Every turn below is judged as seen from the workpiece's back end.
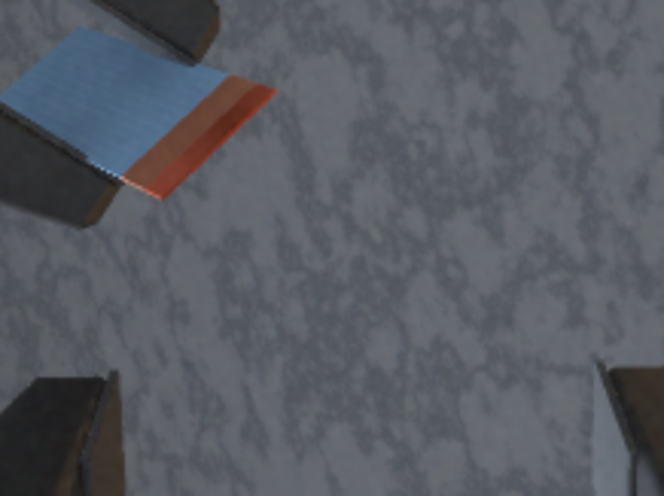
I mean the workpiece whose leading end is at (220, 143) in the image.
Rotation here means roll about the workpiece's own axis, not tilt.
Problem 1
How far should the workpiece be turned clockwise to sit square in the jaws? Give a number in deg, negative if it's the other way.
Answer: 16

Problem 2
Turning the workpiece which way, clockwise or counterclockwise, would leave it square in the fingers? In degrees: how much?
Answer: 16° clockwise
